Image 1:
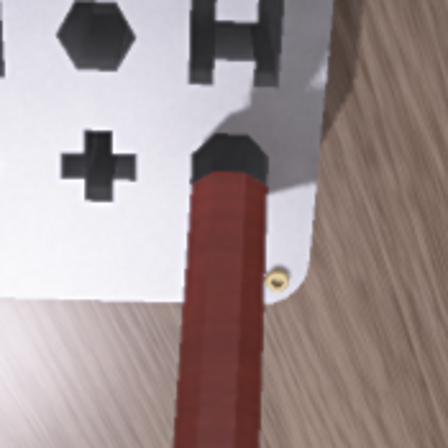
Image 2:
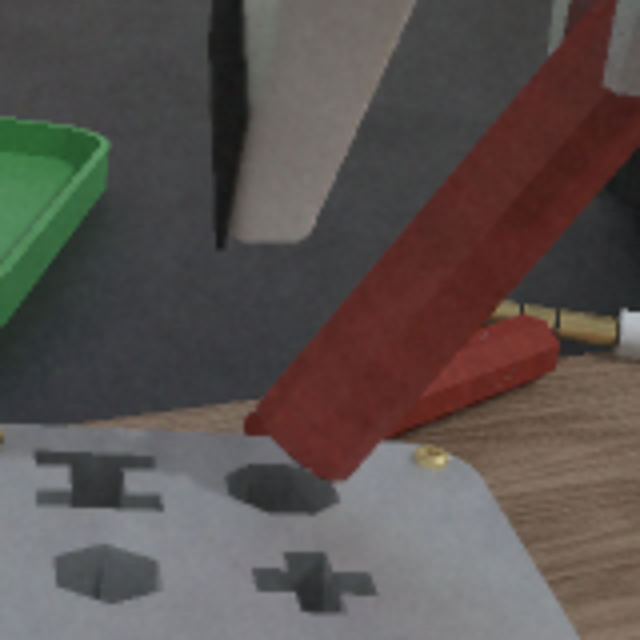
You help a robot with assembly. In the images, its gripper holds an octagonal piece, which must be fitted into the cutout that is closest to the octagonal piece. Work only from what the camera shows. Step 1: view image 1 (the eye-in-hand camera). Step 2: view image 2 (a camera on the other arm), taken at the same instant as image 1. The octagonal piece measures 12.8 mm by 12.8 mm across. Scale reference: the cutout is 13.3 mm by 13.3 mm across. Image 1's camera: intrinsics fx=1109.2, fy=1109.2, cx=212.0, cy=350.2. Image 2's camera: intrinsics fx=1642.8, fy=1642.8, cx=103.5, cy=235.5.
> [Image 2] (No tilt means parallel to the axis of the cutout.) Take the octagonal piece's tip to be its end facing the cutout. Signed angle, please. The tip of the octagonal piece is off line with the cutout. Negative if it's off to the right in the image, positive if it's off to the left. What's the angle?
32°
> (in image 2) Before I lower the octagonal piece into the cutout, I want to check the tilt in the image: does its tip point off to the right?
No
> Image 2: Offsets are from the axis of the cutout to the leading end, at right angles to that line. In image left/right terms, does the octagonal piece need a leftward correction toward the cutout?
Yes
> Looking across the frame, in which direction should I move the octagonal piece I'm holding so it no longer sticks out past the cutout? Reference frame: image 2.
To the left.
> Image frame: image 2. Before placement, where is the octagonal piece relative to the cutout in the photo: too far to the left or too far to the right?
It's too far to the right.
